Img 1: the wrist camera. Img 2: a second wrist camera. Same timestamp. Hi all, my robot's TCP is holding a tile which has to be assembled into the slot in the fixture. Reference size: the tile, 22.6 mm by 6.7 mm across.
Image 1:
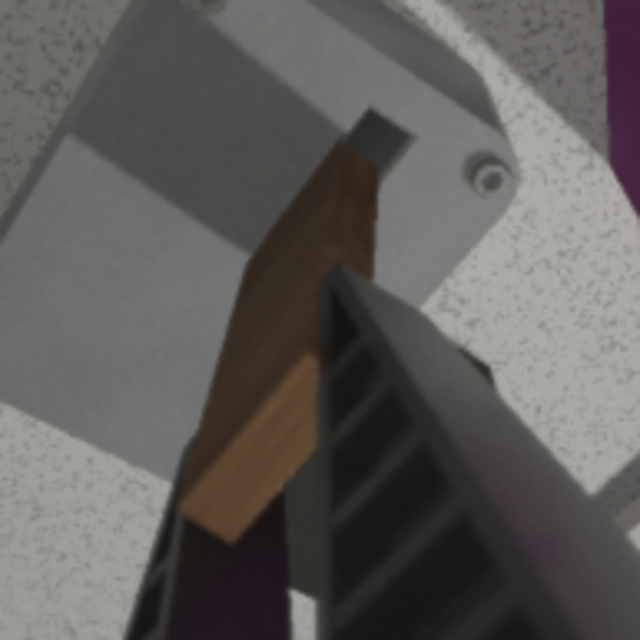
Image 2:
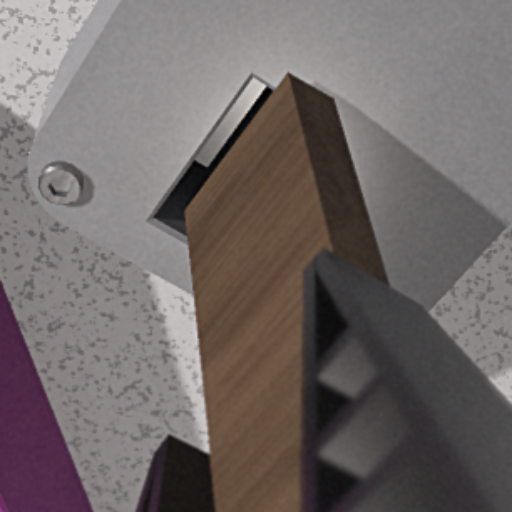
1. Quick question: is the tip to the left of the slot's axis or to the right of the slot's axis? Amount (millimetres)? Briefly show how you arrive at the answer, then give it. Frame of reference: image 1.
Tip at [310, 217], slot at [339, 188]
Gap along the axis ≈ 2.6 mm
Pushed straight in, it lands at [310, 208]
Its miss has a component of 30.2 px to the left
Scale that way ≈ 7.24 px/mm
Offset = 30.2 / 7.24 = 4.2 mm
Answer: left, 4.2 mm
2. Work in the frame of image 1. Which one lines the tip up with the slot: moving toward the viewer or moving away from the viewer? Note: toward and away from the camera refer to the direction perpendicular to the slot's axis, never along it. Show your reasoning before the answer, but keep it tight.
Image 1: tip at [310, 217], slot at [339, 188]
Image 2: tip at [257, 155], slot at [226, 167]
Let g be the gap along the axis, d the offset away from image 1's camera, and s the offset to the right in image 1
s ≈ -4.2 mm
In image 1 it looks 3.4 mm out along the axis: 0.46 g + 0.89 d + 0.03 s = 3.4
In image 2 it looks -1.7 mm out along the axis: 0.46 g - 0.87 d + 0.14 s = -1.7
Solving: g = 2.6 mm, d = 2.6 mm
Answer: toward
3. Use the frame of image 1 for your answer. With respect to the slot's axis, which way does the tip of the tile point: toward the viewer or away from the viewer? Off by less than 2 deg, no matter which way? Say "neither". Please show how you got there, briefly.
If it were straight, the tile would be seen about 29° from end-on
It's seen about 24° from end-on
Its tail end leans 29 - 24 = 5° toward the viewer, so its tip points away from the viewer
Answer: away
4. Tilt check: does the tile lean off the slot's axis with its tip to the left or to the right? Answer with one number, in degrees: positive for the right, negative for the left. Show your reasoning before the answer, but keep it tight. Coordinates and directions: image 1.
Tip at [310, 217]
50 mm back along its center line: [273, 418]
If it were straight, that would be at [325, 459]
The difference has a component of 48.2 px to the left
At about 10.07 px/mm, that's 48.2 / 10.07 = 4.8 mm
Its tail end leans asin(4.8 / 50) = 6° that way, so its tip points to the right
Answer: 6
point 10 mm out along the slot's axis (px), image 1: [342, 224]
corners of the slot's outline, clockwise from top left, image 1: [367, 108], [412, 137], [312, 261], [269, 236]
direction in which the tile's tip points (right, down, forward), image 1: [0.09, -0.51, 0.86]
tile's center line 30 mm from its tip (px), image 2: [287, 312]
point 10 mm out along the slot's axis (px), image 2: [224, 207]
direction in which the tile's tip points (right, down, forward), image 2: [-0.11, -0.66, 0.74]
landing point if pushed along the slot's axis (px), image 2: [257, 145]
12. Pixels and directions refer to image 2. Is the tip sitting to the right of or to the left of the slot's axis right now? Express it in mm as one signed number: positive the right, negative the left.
3.8
